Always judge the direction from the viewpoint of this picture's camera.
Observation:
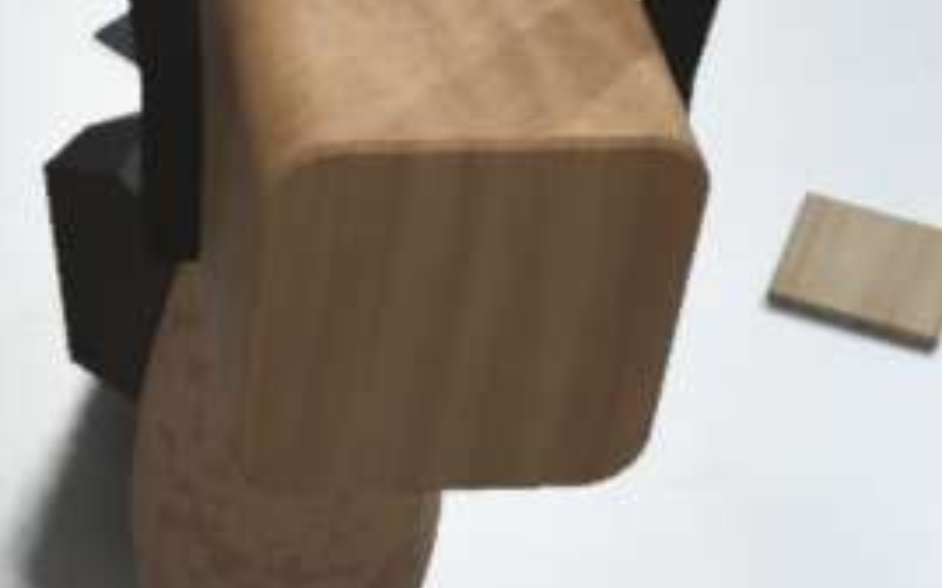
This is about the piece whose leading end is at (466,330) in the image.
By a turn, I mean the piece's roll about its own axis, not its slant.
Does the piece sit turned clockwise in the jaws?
Yes

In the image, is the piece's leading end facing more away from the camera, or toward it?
Toward
